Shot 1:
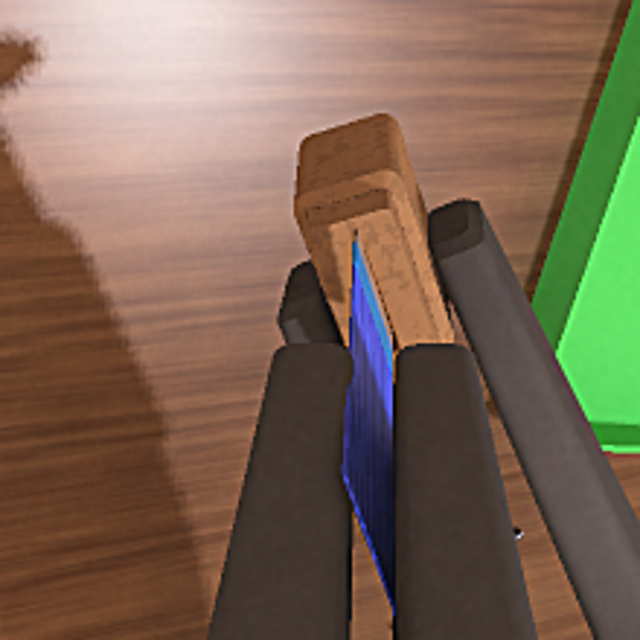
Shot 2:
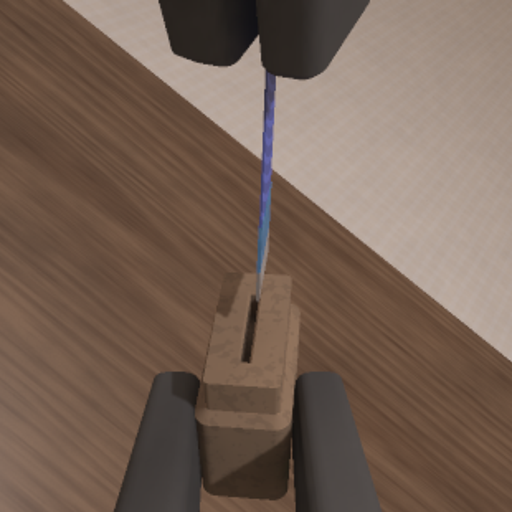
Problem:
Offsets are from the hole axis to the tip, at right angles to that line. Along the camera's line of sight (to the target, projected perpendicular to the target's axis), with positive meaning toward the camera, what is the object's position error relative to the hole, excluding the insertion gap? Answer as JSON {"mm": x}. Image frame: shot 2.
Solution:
{"mm": -5}

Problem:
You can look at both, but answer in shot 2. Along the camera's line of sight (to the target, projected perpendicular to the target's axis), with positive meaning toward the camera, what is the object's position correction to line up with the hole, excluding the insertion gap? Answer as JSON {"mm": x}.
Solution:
{"mm": 5}

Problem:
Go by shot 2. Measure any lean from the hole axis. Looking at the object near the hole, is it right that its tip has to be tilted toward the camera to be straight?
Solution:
No

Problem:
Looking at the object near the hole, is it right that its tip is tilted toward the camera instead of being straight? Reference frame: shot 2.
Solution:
Yes

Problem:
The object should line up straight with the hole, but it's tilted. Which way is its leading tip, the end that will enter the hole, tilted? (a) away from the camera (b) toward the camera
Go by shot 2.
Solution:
b

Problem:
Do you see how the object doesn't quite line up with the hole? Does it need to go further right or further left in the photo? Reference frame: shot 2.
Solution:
It needs to go further left.

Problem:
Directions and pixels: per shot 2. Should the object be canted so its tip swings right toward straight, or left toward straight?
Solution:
Right

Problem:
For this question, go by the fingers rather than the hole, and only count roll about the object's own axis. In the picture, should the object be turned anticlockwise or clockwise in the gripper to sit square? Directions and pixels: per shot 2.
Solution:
clockwise
